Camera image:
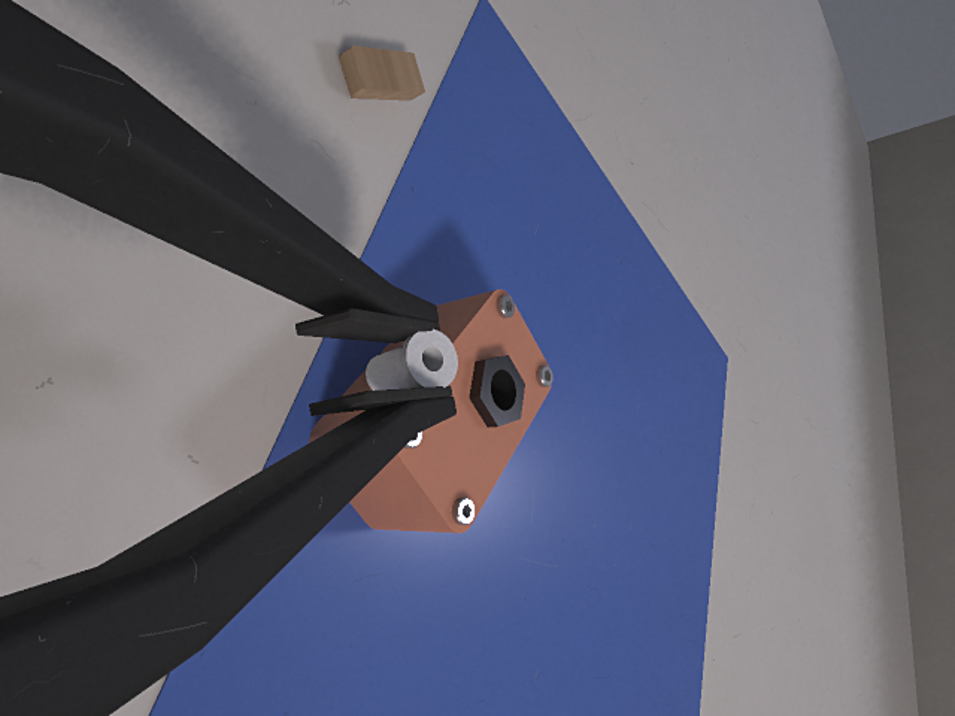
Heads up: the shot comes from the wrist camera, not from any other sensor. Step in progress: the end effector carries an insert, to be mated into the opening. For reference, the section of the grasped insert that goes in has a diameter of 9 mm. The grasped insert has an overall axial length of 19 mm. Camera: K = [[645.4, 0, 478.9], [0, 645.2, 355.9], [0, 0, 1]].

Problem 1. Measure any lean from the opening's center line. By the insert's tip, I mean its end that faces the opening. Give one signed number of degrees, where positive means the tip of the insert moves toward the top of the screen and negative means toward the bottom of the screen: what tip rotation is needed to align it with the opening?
4
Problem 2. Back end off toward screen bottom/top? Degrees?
Toward screen top, 4°
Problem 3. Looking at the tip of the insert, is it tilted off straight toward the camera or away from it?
Away
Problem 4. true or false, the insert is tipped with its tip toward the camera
false
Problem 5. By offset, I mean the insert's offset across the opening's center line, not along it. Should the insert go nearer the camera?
No
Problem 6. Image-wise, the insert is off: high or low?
High
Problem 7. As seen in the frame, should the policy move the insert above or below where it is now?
Below
